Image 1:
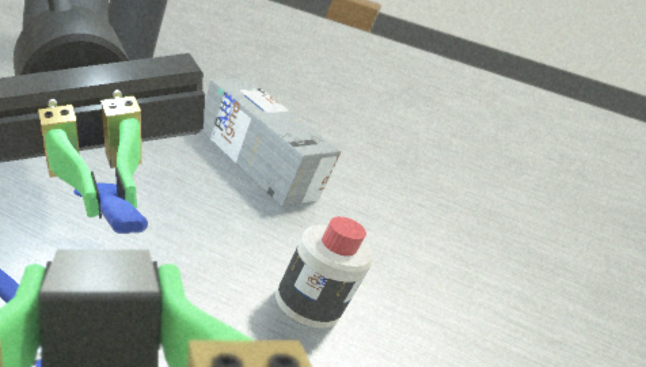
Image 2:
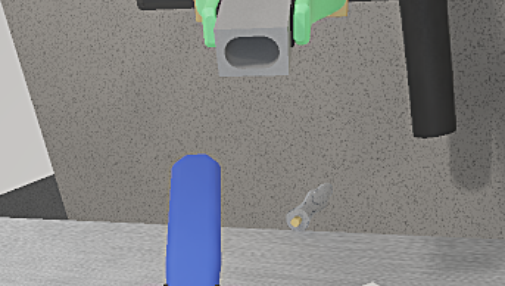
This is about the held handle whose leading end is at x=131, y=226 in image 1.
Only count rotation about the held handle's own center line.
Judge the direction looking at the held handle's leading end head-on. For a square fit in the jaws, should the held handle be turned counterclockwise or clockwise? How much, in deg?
5° counterclockwise
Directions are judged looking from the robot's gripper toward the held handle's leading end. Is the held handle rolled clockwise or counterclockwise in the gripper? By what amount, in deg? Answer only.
5° counterclockwise
